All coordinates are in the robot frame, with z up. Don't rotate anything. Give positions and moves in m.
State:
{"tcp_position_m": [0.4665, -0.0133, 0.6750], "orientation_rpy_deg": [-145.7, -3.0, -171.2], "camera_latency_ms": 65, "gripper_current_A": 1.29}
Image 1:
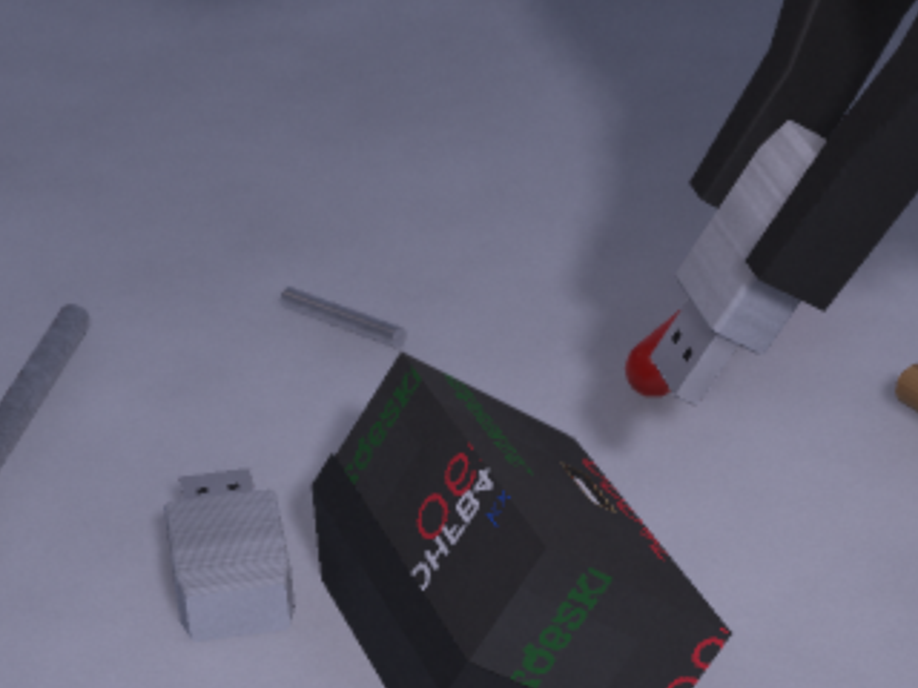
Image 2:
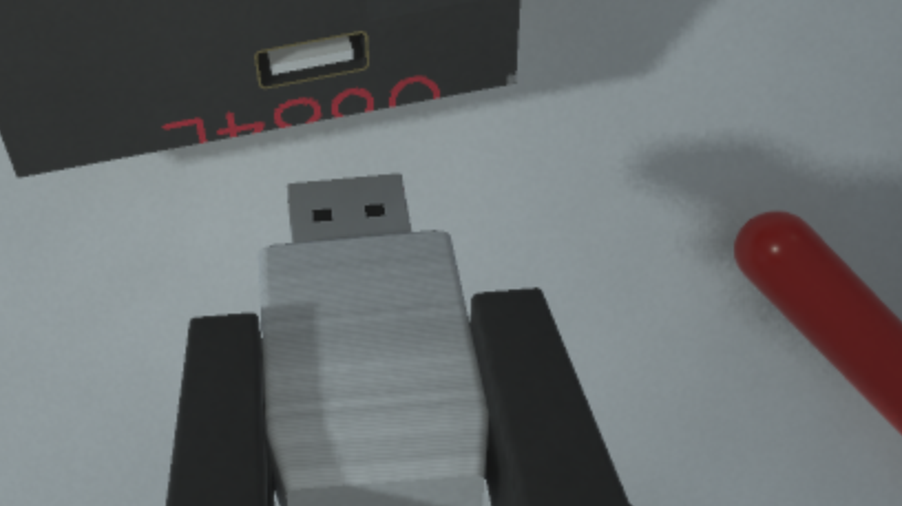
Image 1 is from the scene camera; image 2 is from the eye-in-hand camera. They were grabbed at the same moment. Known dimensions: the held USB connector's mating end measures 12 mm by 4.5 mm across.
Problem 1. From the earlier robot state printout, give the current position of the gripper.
[0.4665, -0.0133, 0.6750]
